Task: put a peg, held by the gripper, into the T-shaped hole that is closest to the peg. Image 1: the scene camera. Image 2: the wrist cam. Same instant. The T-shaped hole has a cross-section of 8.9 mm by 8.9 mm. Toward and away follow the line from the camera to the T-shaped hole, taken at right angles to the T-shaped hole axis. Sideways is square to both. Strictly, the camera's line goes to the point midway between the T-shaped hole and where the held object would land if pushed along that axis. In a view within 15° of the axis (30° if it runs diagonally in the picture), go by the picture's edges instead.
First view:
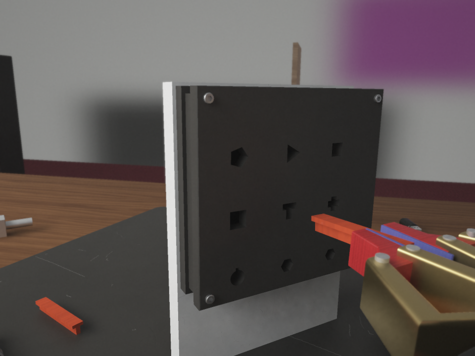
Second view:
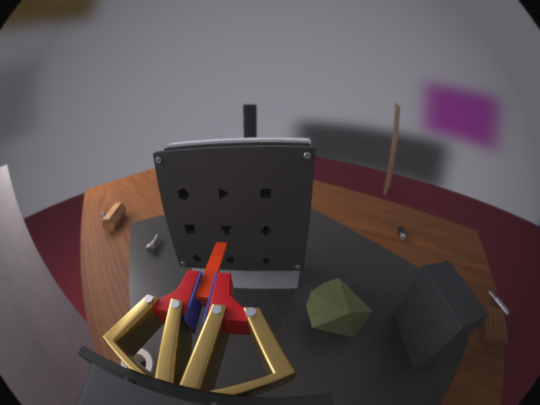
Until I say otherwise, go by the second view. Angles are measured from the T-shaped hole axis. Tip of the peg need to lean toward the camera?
Yes
